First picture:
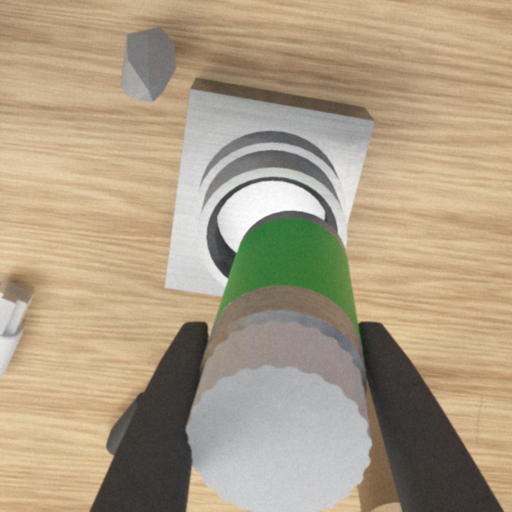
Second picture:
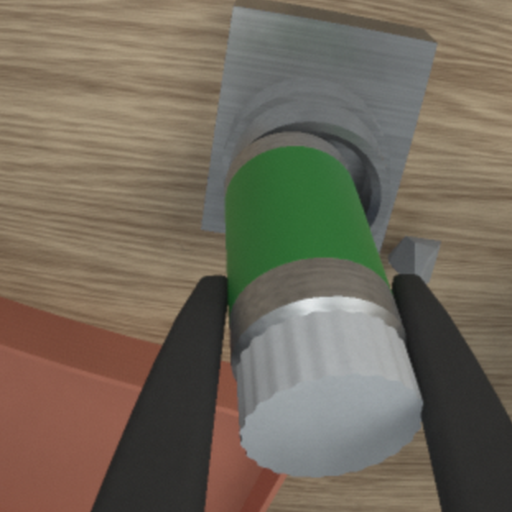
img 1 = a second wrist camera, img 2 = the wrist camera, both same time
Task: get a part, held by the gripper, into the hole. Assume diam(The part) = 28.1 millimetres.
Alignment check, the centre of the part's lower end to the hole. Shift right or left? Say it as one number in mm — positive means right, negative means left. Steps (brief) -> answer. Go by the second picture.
Leading end at (286, 182), hole at (308, 198)
Gap along the axis ≈ 1.8 mm
Pushed straight in, it lands at (286, 179)
Its miss has a component of 20.9 px left
Scale that way ≈ 4.37 px/mm
Offset = 20.9 / 4.37 = 4.8 mm
=> +4.8

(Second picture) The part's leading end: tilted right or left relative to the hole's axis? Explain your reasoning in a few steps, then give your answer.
Leading end at (286, 182)
50 mm back along its center line: (318, 349)
If it were straight, that would be at (289, 328)
The difference has a component of 27.9 px right
At about 6.36 px/mm, that's 27.9 / 6.36 = 4.4 mm
Its rear end leans asin(4.4 / 50) = 5° that way, so its leading end points left
=> left

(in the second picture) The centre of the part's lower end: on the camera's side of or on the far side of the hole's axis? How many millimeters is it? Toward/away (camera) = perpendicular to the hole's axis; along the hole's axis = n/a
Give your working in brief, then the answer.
The second picture: leading end at (286, 182), hole at (308, 198)
The first picture: leading end at (291, 259), hole at (272, 238)
Let g be the gap along the axis, d the offset away from the second picture's camera, and s the offset to the right in the second picture
s ≈ -4.8 mm
In the second picture it looks -4.0 mm out along the axis: 0.48 g + 0.88 d + 0.03 s = -4.0
In the first picture it looks 5.7 mm out along the axis: 0.46 g - 0.89 d - 0.01 s = 5.7
Solving: g = 1.9 mm, d = -5.4 mm
=> camera's side, 5.4 mm

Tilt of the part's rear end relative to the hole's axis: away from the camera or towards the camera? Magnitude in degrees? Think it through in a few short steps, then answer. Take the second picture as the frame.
Leading end at (286, 182)
50 mm back along its center line: (318, 349)
If it were straight, that would be at (289, 328)
The difference has a component of 24.1 px away from the camera
At about 4.65 px/mm, that's 24.1 / 4.65 = 5.2 mm
Its rear end leans asin(5.2 / 50) = 6° that way, so its leading end points towards the camera
=> away, 6°

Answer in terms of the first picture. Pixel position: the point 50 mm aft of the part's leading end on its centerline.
(282, 376)

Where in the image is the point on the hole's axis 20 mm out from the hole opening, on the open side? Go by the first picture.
(274, 279)

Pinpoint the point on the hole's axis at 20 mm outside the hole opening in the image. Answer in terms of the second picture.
(312, 246)

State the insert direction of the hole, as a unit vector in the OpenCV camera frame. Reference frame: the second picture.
[0.00, -0.40, 0.92]

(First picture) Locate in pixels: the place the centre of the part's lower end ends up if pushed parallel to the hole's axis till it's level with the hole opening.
(291, 255)

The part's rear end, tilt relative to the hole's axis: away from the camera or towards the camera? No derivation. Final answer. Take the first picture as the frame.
towards
